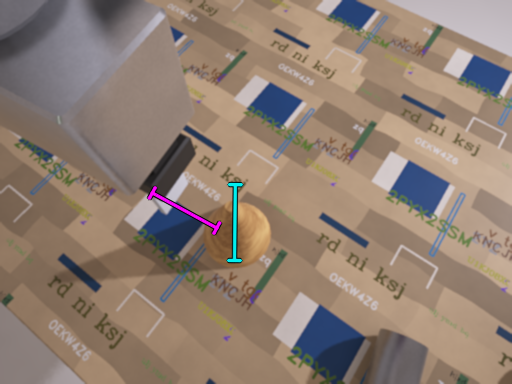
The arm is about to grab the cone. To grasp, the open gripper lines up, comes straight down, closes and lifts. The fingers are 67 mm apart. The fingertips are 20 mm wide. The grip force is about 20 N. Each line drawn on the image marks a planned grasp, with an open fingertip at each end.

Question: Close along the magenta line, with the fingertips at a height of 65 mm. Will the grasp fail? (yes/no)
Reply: yes
